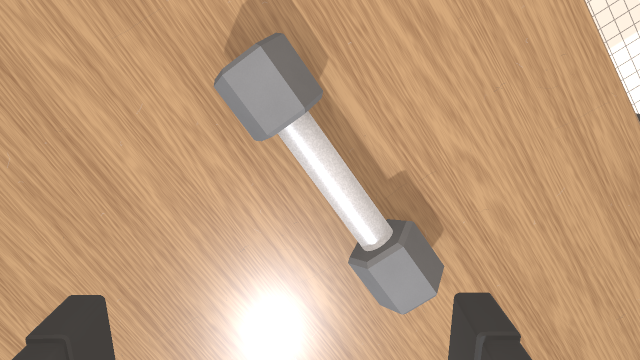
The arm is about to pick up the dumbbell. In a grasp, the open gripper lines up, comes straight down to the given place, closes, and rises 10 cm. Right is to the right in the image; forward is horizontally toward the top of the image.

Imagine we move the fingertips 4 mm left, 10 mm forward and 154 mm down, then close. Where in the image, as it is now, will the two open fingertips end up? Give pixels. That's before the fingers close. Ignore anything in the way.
[229, 151] and [364, 150]

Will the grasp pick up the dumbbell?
No.

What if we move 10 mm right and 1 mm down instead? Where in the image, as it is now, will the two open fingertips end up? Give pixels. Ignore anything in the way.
[158, 333] and [491, 331]

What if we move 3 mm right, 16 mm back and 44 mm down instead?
[187, 293] and [414, 291]
